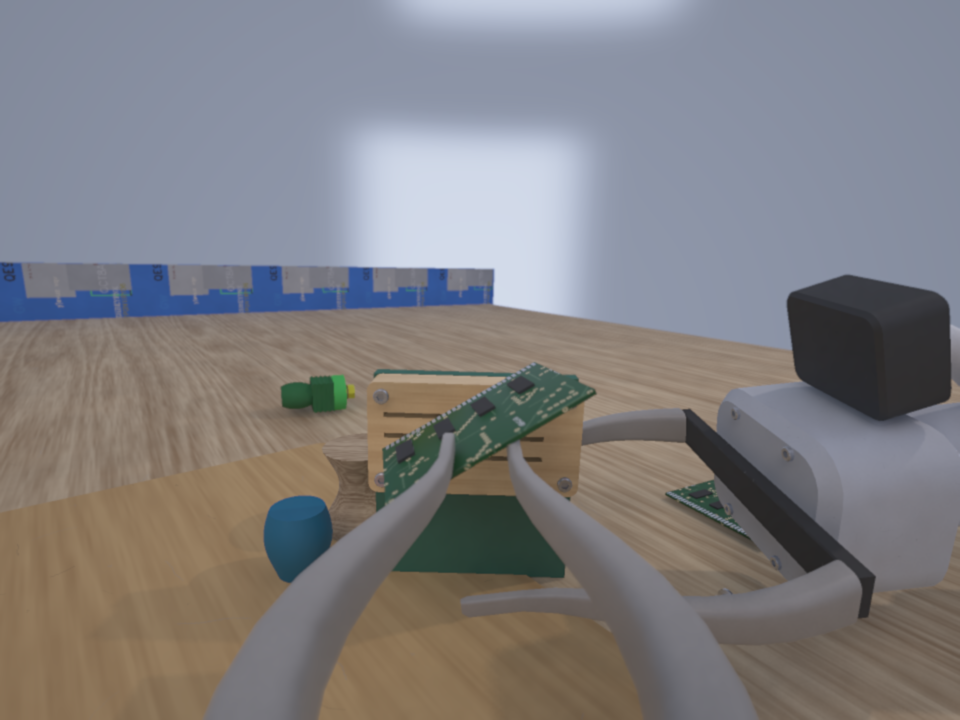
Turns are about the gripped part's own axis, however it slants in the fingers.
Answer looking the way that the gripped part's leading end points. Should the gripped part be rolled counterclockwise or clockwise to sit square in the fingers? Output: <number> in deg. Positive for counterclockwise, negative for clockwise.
-28
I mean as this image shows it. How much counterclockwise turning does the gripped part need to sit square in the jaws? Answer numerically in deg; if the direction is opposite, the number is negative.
-28
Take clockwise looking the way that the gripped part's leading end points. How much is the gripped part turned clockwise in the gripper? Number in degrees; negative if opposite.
-28
